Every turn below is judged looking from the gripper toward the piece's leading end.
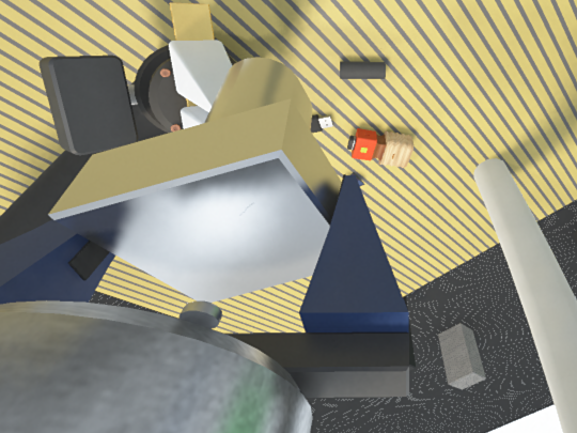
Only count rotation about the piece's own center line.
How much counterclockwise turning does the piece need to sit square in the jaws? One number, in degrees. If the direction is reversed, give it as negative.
-14
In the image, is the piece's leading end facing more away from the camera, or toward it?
away
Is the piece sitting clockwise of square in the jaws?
no
